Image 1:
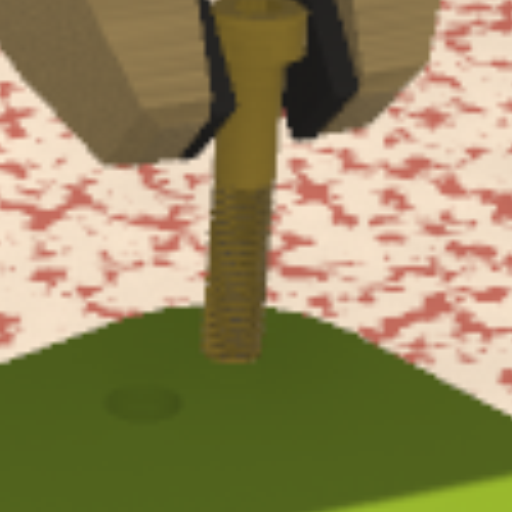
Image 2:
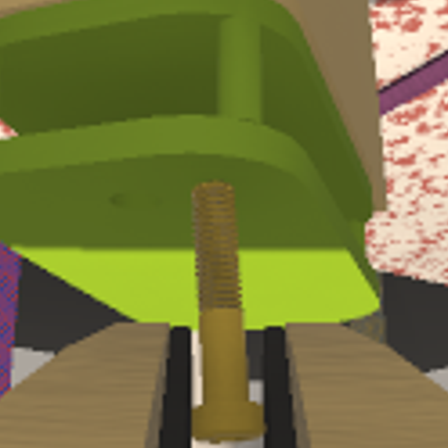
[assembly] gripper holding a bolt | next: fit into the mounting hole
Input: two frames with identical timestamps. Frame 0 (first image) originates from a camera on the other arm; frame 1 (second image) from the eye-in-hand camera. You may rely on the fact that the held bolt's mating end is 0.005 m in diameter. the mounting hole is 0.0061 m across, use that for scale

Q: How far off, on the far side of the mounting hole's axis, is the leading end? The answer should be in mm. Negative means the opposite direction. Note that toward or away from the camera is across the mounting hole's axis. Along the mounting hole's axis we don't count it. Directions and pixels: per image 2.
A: -5

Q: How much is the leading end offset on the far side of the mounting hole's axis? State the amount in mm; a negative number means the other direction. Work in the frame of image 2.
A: -5

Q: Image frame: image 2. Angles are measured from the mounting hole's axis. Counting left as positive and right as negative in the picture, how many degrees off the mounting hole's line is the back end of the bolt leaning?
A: -3°

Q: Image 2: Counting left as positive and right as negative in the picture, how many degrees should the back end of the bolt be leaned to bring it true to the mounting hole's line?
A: 3°
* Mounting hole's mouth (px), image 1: (143,403)
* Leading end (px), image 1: (231,351)
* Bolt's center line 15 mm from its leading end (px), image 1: (244,175)
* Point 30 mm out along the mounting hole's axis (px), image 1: (145,39)
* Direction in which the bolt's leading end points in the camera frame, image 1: [0.00, 0.88, 0.47]
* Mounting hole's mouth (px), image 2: (135,201)
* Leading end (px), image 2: (213,189)
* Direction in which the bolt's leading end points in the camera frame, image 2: [-0.06, -0.84, 0.53]
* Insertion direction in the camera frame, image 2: [0.00, -0.86, 0.51]
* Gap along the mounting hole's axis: 0 mm
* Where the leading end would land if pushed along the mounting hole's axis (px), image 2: (213,186)
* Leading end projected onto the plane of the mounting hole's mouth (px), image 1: (230,355)

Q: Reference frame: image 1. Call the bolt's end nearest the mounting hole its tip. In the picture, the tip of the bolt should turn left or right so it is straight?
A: right

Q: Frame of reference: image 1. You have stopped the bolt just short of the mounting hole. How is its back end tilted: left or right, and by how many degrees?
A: Right, 3°
